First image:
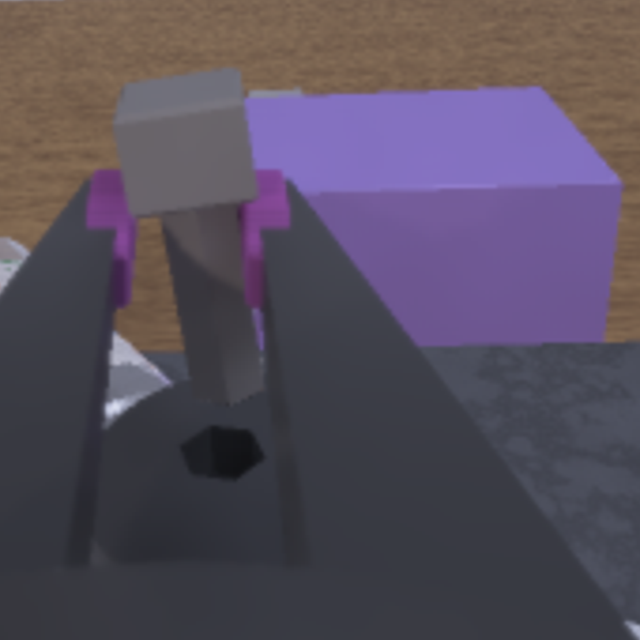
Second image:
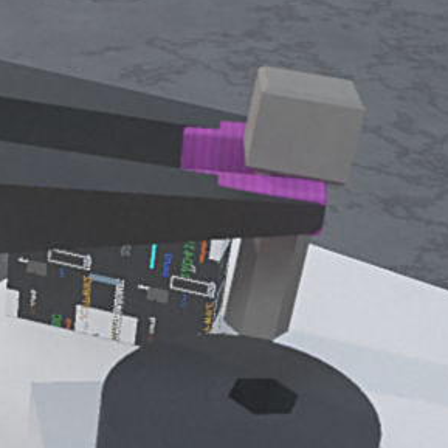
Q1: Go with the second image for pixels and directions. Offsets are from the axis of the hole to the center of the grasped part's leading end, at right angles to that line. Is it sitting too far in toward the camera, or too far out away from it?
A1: Too far in toward the camera

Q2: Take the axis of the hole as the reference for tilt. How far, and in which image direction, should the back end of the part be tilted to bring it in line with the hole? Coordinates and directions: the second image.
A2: 3° to the left

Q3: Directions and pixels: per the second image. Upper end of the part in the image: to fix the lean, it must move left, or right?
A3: left

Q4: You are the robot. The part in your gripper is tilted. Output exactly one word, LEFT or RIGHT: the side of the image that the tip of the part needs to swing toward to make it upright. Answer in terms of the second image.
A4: RIGHT

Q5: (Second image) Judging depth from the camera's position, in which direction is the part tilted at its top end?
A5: Away from the camera's position

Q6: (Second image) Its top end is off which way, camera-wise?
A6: Away from the camera.

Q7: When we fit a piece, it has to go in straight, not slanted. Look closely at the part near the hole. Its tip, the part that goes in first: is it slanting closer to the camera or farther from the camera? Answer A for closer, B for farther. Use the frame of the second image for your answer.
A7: A

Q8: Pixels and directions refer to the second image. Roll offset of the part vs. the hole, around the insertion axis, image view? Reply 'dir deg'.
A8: cw 14

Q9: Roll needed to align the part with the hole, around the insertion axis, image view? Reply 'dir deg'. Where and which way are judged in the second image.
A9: ccw 14

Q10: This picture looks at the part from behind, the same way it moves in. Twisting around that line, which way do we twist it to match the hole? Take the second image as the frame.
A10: Counterclockwise.

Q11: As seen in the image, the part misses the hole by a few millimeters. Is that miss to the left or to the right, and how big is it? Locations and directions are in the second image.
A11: To the left, 4.2 mm

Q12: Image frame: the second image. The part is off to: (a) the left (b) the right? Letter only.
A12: a

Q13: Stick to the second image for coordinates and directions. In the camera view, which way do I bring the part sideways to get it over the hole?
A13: To the right
